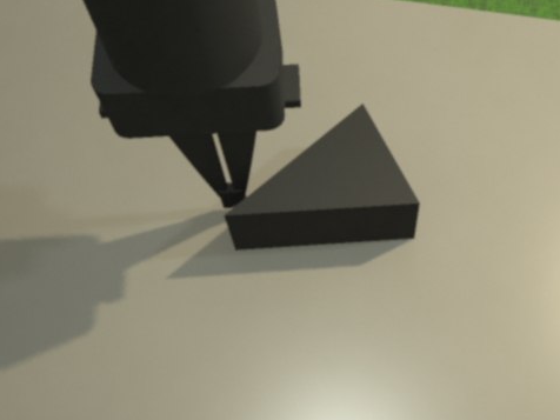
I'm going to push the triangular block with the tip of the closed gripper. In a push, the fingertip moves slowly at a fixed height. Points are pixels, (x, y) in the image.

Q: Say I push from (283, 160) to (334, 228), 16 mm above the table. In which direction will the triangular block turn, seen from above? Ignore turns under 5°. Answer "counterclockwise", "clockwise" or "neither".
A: counterclockwise
